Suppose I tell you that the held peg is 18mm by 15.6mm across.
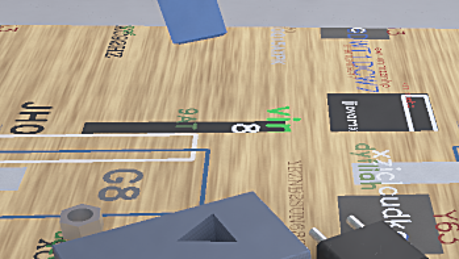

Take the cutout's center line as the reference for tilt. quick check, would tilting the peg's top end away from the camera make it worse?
yes
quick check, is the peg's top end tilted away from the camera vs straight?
yes
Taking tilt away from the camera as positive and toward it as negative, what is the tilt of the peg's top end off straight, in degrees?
+5°
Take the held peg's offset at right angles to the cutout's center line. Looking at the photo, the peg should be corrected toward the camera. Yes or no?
Yes
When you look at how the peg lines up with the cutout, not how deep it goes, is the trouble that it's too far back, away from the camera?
Yes
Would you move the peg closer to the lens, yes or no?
Yes
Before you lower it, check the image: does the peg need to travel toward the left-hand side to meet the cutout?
Yes
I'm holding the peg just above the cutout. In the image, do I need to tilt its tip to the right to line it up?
No
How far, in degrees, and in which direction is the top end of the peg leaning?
13° to the left
